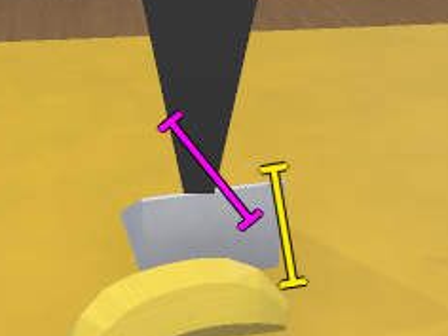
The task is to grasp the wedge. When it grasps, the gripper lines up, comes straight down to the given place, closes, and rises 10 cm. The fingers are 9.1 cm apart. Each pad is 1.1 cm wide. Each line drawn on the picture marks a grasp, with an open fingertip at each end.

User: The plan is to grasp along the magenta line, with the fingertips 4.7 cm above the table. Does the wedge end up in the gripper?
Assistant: No.
